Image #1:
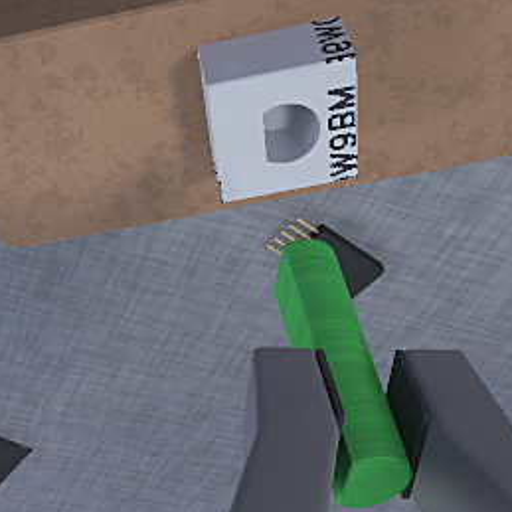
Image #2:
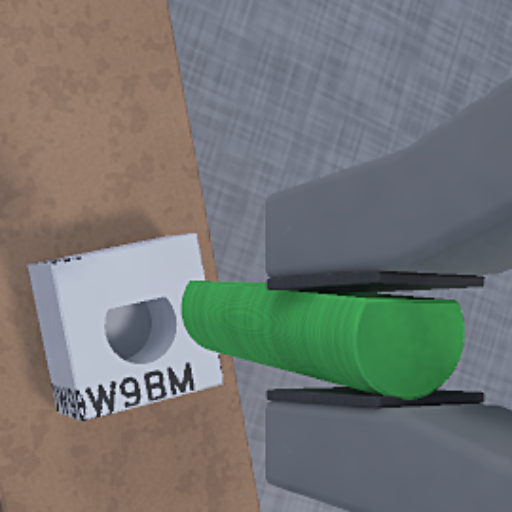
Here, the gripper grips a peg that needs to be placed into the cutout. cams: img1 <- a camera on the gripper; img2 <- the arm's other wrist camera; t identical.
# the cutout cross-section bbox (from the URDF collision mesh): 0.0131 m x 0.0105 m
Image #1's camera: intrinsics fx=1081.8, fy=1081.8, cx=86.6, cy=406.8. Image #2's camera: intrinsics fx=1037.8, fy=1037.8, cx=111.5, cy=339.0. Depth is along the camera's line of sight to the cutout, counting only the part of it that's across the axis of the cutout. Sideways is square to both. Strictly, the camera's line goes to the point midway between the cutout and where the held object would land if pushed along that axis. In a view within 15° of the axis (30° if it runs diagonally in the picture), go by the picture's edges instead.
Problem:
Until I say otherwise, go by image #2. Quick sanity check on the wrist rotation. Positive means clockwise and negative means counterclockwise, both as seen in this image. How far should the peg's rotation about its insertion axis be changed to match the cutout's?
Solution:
-13°

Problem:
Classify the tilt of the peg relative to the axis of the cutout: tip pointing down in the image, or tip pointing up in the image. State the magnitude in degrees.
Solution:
up, 3°

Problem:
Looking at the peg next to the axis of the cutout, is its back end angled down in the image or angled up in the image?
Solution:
down

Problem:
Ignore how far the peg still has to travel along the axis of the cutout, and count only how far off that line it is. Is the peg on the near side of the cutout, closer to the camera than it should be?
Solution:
Yes

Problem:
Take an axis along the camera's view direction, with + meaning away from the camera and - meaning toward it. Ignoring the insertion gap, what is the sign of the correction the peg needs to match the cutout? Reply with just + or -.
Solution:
+

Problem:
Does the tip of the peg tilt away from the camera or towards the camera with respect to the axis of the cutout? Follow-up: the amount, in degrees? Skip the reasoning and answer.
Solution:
away, 3°

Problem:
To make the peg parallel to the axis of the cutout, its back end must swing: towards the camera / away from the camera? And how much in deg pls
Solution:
away, 3°
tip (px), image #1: (298, 265)
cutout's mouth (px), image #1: (285, 134)
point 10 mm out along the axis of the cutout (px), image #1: (295, 165)
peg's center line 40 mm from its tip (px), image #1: (359, 456)
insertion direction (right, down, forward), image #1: [-0.05, -0.74, 0.67]
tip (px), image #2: (222, 307)
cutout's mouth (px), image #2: (141, 325)
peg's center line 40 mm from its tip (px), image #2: (382, 332)
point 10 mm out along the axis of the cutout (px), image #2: (164, 327)
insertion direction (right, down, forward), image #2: [-0.35, -0.04, 0.94]
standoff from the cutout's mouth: 35.2 mm
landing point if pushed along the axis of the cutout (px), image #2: (128, 304)
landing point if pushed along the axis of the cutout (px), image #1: (264, 144)
